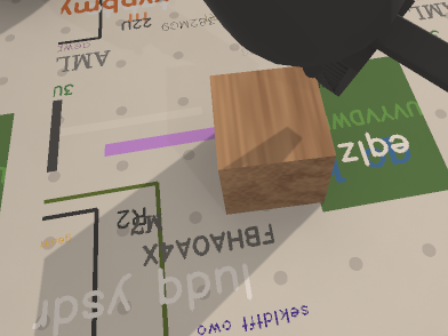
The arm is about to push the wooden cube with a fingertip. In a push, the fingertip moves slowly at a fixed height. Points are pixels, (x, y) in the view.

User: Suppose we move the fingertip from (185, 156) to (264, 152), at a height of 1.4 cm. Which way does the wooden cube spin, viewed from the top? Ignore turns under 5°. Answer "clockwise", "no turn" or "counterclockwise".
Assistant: no turn

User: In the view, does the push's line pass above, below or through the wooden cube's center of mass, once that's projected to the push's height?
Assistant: Through it

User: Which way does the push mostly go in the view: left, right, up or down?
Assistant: right
